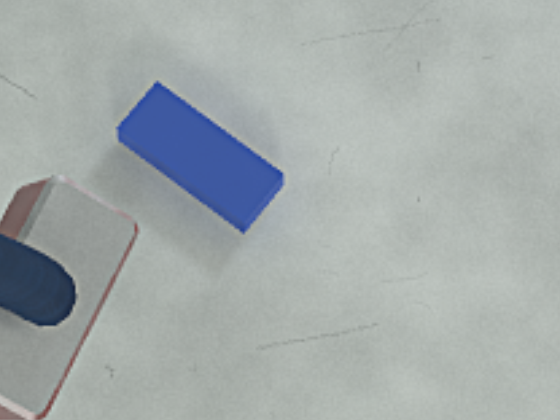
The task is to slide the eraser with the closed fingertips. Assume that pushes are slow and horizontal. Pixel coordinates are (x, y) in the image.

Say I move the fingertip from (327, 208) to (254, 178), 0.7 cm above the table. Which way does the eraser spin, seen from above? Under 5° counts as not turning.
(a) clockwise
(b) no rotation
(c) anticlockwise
b
